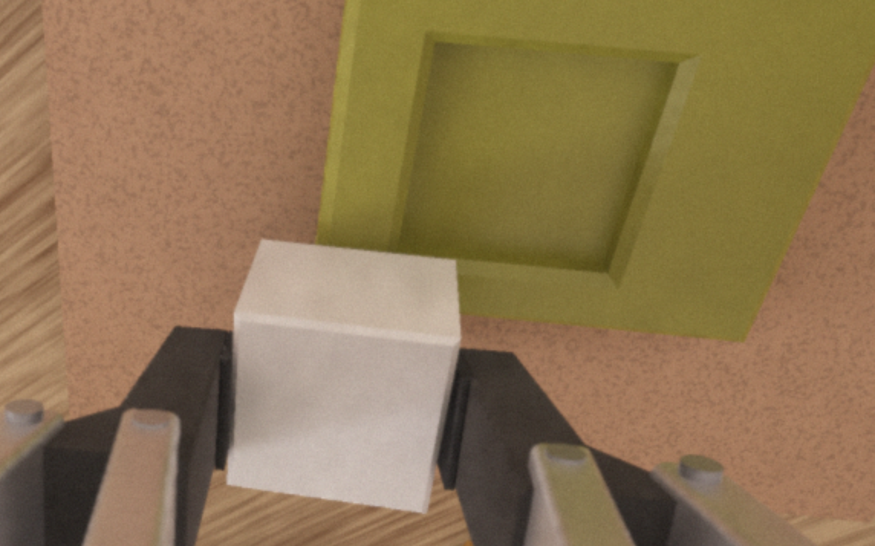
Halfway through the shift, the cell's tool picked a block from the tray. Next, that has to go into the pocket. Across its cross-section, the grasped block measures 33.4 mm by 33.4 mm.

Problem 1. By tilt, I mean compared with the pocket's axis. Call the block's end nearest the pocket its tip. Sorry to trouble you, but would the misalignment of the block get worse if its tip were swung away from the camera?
Yes
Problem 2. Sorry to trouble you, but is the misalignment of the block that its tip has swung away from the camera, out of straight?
Yes
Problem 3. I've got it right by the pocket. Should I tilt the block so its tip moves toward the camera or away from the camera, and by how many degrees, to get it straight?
Tip toward the camera, 5°
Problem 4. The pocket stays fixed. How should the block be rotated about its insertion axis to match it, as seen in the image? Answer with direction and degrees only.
clockwise 2 degrees
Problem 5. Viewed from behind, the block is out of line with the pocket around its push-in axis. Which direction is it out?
Counterclockwise
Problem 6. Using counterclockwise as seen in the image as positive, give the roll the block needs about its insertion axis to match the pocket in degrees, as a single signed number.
-2
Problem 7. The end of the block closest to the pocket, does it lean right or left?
It leans right.
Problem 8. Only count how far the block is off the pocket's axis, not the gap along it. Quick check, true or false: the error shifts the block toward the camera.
False
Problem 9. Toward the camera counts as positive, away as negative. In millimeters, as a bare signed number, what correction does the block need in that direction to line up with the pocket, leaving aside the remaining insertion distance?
23.3
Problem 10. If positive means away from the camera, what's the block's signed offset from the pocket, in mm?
+23.3 mm
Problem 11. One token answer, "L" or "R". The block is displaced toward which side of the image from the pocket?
L
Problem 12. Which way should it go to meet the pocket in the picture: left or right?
Right
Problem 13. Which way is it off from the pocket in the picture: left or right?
Left
